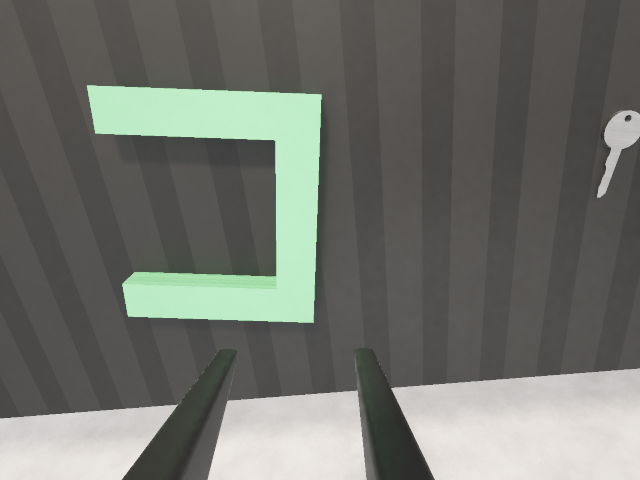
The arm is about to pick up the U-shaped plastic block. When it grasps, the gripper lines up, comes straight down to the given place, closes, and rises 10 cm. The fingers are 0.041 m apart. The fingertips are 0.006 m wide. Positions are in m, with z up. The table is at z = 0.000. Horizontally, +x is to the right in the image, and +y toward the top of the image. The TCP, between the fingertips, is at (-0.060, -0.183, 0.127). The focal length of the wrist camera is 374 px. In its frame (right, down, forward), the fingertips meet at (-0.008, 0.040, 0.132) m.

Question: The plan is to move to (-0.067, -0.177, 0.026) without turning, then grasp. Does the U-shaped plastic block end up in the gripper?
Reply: No.
